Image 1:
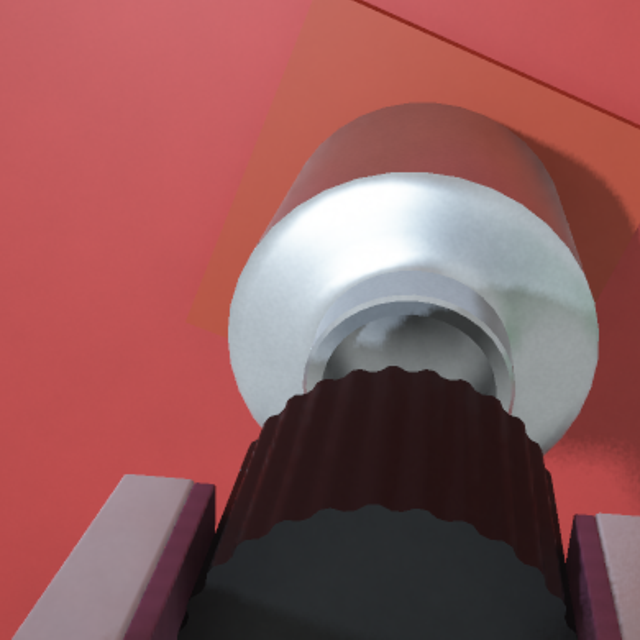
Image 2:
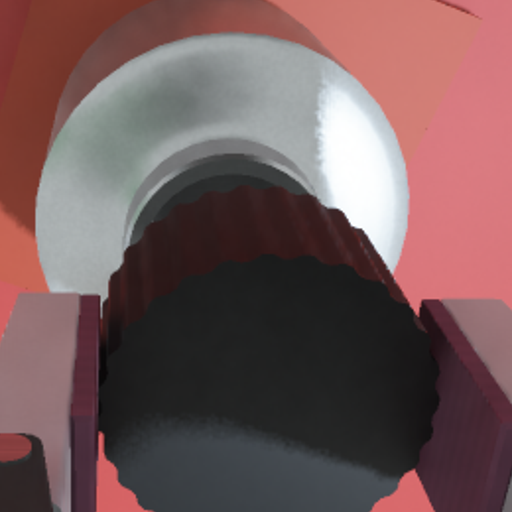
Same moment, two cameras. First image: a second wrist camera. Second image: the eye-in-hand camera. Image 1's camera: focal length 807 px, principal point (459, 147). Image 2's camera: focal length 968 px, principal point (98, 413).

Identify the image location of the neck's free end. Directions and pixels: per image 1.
(408, 393)
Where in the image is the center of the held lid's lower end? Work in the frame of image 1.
(396, 505)
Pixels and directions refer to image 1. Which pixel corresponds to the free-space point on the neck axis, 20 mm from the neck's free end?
(399, 481)
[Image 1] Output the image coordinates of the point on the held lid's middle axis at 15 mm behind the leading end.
(385, 603)
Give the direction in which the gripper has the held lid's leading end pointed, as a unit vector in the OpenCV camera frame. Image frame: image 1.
[0.00, -0.28, 0.96]
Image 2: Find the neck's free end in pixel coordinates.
(227, 258)
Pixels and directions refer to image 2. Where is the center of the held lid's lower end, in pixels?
(245, 326)
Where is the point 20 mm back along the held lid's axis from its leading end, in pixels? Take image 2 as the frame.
(263, 399)
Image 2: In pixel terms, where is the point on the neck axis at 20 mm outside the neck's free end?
(240, 311)
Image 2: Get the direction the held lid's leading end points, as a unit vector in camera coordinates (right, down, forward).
[0.02, -0.52, 0.86]
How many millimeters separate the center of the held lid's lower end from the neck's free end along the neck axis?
24.7 mm
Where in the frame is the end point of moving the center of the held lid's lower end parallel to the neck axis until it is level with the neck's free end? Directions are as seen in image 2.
(228, 259)
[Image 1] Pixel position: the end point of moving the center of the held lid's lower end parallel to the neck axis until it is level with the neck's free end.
(408, 392)
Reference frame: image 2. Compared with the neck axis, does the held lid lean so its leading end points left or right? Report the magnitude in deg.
0°
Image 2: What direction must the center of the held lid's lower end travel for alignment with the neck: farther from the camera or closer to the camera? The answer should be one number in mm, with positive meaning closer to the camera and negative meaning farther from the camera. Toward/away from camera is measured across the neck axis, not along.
+0.2
